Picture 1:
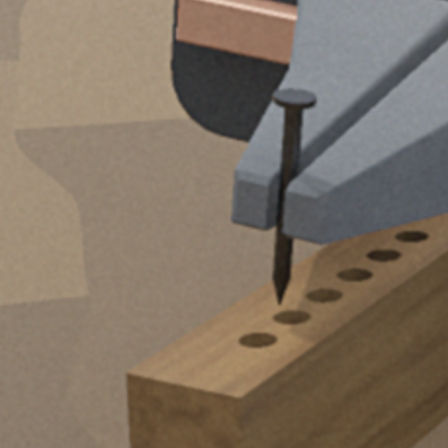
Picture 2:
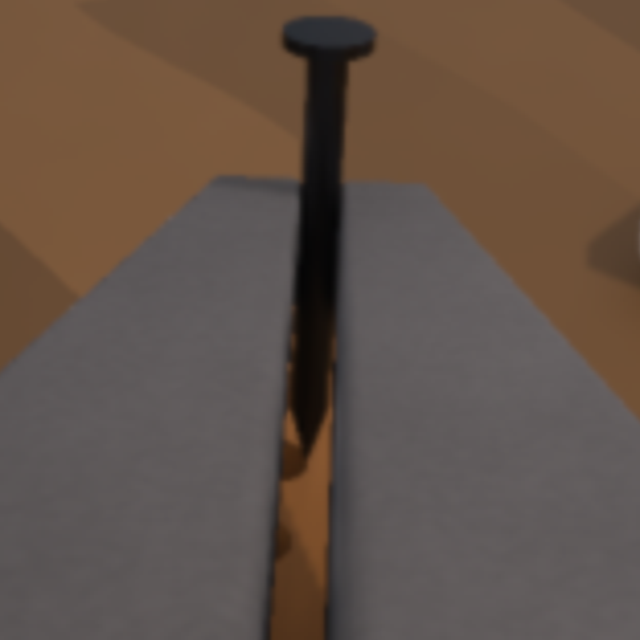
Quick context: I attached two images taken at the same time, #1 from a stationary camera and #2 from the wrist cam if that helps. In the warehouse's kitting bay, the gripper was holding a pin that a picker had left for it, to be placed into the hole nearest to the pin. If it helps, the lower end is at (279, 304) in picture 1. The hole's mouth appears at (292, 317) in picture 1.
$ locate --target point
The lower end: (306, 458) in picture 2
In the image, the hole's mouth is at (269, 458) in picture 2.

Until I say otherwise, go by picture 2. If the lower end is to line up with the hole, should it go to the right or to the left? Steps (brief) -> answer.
Lower end at (306, 458), hole at (269, 458)
Gap along the axis ≈ 1.1 mm
Pushed straight in, it lands at (304, 472)
Its miss has a component of 36.6 px to the right
Scale that way ≈ 14.58 px/mm
Offset = 36.6 / 14.58 = 2.5 mm
Final answer: left

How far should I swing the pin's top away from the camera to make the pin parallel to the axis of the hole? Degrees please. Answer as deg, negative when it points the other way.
1

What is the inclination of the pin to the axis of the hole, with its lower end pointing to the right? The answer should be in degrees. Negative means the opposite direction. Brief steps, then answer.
Lower end at (306, 458)
30 mm back along its center line: (328, 47)
If it were straight, that would be at (379, 52)
The difference has a component of 50.5 px to the left
At about 15.88 px/mm, that's 50.5 / 15.88 = 3.2 mm
Its top leans asin(3.2 / 30) = 6° that way, so its lower end points to the right
Final answer: 6
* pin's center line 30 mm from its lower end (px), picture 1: (294, 103)
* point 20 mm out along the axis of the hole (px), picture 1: (288, 181)
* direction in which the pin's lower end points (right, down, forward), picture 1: [-0.10, 0.94, 0.33]
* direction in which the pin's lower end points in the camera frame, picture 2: [-0.07, 0.96, 0.29]
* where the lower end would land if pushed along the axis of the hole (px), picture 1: (279, 312)

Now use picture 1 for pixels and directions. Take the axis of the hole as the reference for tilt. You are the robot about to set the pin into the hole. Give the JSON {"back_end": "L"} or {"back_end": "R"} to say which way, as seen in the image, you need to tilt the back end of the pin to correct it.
{"back_end": "L"}
